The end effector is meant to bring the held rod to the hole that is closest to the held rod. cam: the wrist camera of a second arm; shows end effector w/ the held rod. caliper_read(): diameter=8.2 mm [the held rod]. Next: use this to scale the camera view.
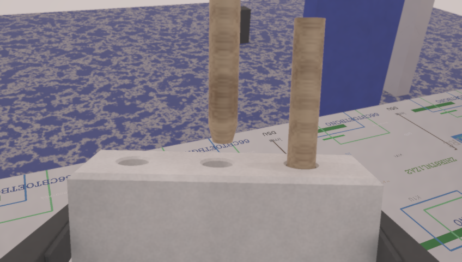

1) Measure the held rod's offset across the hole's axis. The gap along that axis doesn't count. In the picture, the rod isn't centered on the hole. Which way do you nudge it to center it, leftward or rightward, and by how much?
Leftward, 1.3 mm
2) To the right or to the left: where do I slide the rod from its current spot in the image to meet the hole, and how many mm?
To the left, 1.3 mm
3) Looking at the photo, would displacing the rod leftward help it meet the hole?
Yes
